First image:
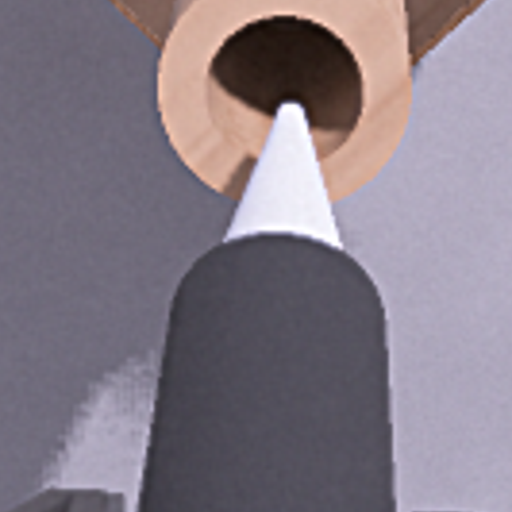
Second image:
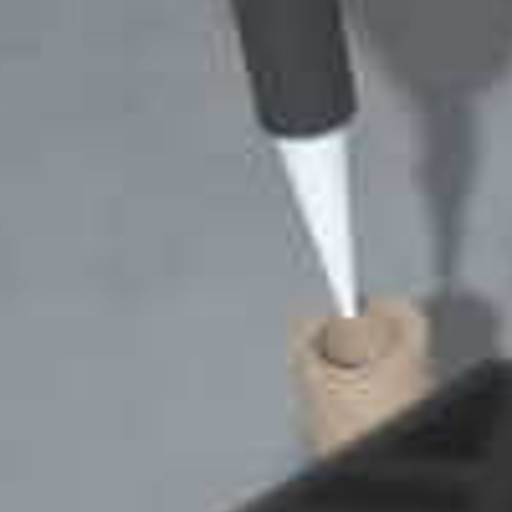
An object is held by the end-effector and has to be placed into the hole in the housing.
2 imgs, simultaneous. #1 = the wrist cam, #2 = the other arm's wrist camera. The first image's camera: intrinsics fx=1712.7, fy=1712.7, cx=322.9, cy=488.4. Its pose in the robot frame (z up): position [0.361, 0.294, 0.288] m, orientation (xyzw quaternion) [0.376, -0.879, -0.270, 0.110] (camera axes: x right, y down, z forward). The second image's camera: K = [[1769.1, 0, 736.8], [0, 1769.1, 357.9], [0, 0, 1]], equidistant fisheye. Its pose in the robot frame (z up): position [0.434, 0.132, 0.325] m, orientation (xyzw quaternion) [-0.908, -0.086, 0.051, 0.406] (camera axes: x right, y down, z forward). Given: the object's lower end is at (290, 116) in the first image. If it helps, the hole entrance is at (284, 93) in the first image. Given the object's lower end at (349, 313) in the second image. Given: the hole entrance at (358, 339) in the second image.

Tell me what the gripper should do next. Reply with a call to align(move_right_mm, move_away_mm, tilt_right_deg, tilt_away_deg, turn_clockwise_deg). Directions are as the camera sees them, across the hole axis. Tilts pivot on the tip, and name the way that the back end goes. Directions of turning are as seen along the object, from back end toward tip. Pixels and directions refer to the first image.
align(-0.7, 0.3, 0, 0, 0)
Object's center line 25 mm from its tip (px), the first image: (283, 232)
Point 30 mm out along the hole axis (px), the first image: (274, 228)
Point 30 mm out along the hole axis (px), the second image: (329, 199)
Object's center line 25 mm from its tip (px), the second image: (324, 195)
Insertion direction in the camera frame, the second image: [0.02, 0.75, 0.66]
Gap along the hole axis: 6.2 mm
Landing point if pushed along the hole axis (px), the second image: (355, 341)
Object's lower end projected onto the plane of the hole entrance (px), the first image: (292, 91)
